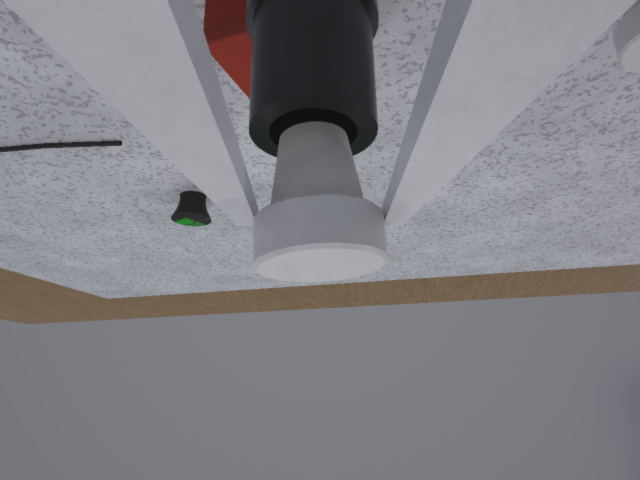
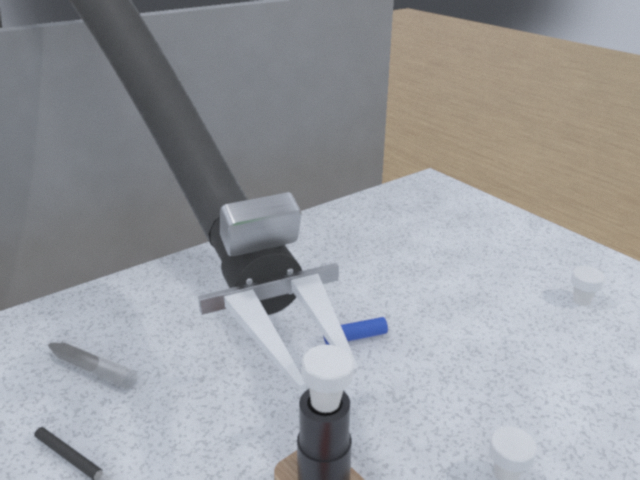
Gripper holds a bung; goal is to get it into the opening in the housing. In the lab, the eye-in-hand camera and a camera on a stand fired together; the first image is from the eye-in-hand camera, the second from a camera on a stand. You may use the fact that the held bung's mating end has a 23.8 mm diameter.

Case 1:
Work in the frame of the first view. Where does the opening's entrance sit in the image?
(313, 133)

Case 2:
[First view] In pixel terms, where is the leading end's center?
(313, 140)

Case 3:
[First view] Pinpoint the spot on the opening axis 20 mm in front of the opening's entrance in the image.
(314, 202)

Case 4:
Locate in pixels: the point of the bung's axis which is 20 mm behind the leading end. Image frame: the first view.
(317, 208)

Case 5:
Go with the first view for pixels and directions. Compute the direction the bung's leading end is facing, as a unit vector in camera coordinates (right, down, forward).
[-0.06, -0.95, 0.31]

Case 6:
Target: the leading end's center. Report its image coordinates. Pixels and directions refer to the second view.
(325, 402)

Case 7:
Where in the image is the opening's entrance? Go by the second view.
(324, 402)

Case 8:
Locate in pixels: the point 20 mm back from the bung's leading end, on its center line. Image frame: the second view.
(326, 379)

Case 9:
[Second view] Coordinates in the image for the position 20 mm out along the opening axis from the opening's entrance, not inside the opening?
(325, 380)

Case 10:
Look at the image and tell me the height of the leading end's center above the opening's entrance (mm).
1.5

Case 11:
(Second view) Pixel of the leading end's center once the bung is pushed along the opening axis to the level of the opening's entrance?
(325, 403)

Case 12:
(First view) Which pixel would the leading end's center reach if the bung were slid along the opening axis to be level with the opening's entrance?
(313, 135)

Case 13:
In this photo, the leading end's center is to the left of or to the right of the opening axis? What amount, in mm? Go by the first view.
0.0 mm

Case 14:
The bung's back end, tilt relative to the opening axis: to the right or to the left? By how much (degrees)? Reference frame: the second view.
2 degrees right

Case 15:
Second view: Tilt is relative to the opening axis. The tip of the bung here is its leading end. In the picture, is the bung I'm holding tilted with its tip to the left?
Yes
